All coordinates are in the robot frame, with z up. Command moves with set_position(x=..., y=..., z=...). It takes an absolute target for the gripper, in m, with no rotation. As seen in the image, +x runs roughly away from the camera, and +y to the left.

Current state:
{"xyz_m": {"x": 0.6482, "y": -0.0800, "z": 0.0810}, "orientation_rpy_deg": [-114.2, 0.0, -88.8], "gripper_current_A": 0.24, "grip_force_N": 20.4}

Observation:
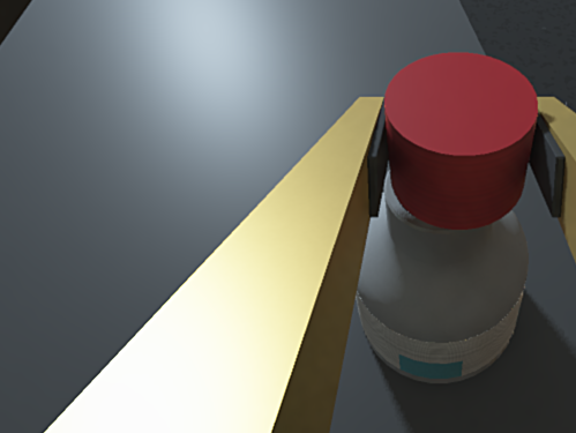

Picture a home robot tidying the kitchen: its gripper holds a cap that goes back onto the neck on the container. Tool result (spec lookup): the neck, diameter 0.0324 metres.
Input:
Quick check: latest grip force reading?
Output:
20.4 N
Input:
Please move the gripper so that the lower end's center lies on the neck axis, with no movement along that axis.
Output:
set_position(x=0.6501, y=-0.0755, z=0.0810)
